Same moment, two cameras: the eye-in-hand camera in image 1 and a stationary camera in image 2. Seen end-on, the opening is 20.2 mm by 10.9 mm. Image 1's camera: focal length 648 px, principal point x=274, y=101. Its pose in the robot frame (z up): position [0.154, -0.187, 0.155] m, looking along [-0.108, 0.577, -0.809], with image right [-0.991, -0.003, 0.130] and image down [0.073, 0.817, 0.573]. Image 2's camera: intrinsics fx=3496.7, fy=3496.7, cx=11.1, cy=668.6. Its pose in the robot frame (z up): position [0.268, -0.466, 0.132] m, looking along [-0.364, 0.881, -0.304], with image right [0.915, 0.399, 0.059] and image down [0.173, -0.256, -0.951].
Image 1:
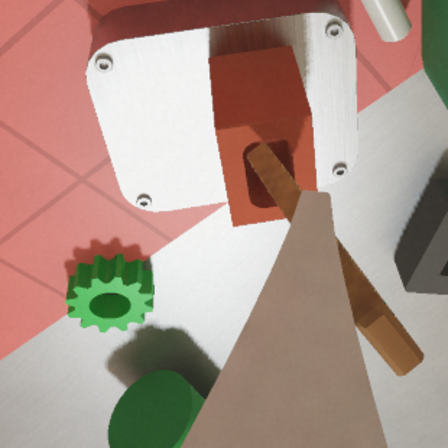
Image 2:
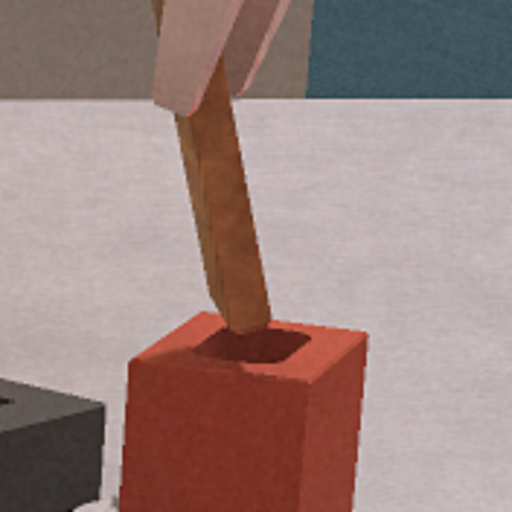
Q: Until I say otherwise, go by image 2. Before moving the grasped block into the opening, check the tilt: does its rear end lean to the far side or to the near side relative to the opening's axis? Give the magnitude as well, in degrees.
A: Near side, 9°
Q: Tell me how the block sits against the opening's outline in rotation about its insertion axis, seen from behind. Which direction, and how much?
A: Counterclockwise, 25 degrees
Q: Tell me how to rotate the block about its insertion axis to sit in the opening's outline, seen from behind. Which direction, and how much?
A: Clockwise, 25 degrees
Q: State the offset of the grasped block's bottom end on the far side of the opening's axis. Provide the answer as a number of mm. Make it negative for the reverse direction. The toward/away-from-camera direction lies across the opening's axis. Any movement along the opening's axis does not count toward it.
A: -5.4
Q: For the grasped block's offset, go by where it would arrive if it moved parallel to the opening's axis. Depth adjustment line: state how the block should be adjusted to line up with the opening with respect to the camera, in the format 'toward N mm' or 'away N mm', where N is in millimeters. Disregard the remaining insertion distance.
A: away 5.4 mm
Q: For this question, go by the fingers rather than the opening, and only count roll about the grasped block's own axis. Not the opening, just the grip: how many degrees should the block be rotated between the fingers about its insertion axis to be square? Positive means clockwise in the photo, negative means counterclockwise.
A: 30°
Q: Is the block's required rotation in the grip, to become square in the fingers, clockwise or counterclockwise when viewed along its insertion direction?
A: Clockwise
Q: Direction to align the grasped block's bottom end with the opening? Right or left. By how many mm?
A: Right, 1.4 mm
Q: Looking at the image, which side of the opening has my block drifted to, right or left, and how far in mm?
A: Left, 1.4 mm
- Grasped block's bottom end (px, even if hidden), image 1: x=271, y=169
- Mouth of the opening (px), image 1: x=270, y=174
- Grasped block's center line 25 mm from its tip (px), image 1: x=314, y=230
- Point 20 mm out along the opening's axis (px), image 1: x=283, y=241
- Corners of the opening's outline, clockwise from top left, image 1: x=240, y=143, x=291, y=136, x=297, y=203, x=251, y=210
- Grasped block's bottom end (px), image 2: x=242, y=315
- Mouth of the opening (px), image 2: x=252, y=344
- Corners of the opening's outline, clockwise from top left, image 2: x=183, y=354, x=228, y=322, x=318, y=333, x=277, y=366
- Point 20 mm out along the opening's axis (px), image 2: x=266, y=171
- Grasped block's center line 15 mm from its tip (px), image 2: x=217, y=190
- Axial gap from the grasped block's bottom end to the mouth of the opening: 4.4 mm
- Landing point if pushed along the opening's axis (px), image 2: x=238, y=353
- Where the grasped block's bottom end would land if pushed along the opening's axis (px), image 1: x=268, y=155
